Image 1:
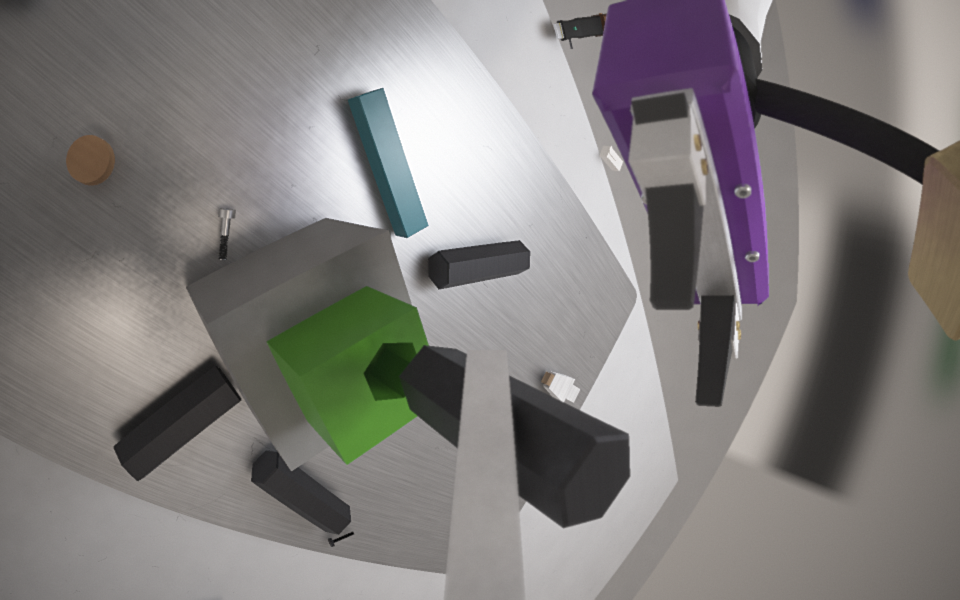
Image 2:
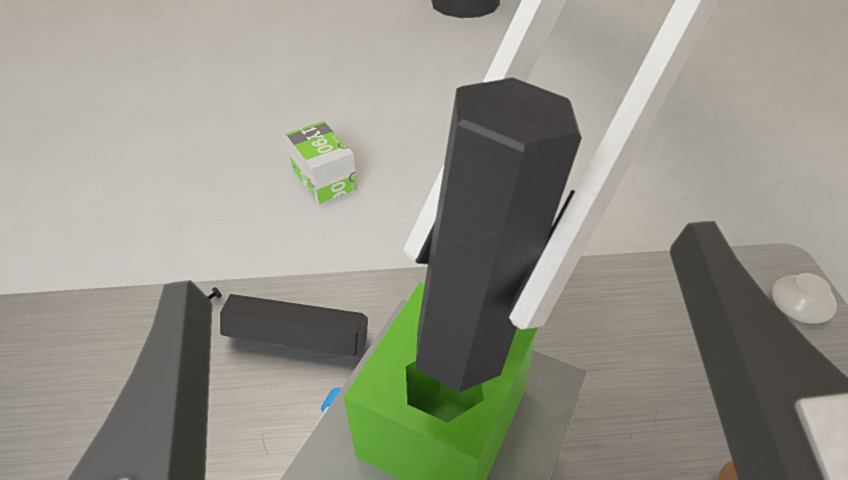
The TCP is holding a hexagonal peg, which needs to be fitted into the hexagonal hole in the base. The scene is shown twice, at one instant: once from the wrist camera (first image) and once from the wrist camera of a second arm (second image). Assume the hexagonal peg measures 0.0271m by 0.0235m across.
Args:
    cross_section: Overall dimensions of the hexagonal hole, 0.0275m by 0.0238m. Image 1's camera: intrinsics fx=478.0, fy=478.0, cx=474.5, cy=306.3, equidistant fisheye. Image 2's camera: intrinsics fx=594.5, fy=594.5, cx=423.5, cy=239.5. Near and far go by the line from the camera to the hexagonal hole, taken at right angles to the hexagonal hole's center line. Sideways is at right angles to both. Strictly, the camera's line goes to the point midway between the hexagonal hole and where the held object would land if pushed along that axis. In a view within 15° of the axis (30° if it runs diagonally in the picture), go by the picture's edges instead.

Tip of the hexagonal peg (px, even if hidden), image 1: [431, 378]
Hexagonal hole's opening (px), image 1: [393, 371]
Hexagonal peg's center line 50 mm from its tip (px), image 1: [522, 435]
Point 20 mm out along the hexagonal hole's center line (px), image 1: [422, 390]
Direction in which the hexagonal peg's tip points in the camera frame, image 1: [-0.56, -0.20, 0.81]
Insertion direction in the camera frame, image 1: [-0.65, -0.23, 0.73]
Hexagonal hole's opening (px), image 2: [443, 382]
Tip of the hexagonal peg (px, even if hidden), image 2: [457, 353]
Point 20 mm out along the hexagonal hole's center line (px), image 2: [444, 346]
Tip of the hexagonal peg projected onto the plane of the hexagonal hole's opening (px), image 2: [455, 397]
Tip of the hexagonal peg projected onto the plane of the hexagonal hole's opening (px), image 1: [396, 356]
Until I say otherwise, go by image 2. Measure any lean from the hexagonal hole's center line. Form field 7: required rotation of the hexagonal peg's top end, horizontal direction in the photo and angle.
Left, 7°
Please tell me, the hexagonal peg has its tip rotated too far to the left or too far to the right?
Too far to the left.
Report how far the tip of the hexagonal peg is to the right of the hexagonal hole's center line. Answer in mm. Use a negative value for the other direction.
+3.7
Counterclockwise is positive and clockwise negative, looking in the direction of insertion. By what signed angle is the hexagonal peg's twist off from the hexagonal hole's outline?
-5°
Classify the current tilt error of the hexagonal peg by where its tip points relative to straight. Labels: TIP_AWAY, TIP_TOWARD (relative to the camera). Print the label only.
TIP_TOWARD
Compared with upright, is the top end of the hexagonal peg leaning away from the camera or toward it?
away
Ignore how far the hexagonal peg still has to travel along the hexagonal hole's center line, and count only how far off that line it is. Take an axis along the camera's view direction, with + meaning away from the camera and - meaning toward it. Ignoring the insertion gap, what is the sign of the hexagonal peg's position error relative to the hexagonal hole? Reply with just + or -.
-
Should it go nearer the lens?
No
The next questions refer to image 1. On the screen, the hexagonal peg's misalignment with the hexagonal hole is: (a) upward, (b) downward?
(a) upward
